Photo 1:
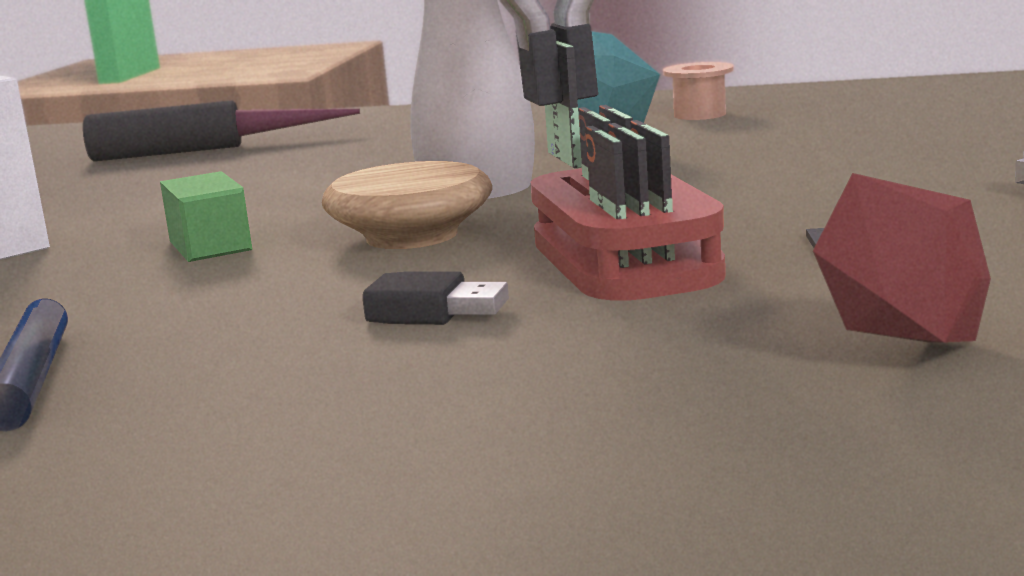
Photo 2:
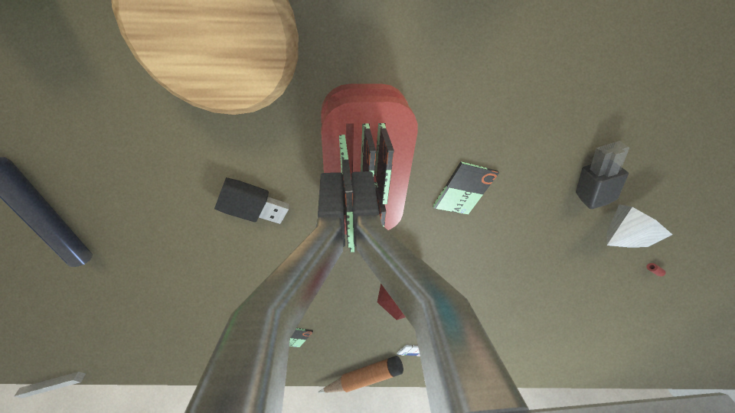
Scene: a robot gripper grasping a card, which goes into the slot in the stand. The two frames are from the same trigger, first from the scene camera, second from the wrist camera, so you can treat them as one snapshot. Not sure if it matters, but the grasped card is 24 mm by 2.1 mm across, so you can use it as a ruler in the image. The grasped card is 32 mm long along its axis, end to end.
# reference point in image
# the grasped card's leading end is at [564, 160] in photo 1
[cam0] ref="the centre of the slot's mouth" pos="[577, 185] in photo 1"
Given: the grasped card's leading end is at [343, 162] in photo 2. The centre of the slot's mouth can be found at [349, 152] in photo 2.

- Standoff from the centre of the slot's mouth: 8 mm
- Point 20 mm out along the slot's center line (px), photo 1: [572, 113]
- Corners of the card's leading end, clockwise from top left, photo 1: [548, 153], [555, 152], [581, 167], [574, 168]
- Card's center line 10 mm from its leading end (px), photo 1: [562, 124]
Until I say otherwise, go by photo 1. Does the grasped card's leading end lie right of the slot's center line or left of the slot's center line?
Left
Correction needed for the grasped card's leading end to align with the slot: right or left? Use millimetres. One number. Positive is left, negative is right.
-3
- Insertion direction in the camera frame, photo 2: [-0.12, -0.67, 0.73]
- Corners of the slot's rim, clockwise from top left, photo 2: [346, 123], [353, 123], [352, 176], [346, 177]
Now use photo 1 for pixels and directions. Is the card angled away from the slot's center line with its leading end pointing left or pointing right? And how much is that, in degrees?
0 degrees
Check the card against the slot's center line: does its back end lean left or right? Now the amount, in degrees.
0 degrees
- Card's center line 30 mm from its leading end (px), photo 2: [349, 217]
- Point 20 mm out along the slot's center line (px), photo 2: [354, 182]
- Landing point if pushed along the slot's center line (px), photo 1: [566, 187]
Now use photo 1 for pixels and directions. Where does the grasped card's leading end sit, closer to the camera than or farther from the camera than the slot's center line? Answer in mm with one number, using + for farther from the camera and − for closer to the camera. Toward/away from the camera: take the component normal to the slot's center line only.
-1
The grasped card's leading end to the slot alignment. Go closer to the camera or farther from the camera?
Farther
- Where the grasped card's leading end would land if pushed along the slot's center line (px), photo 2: [342, 152]
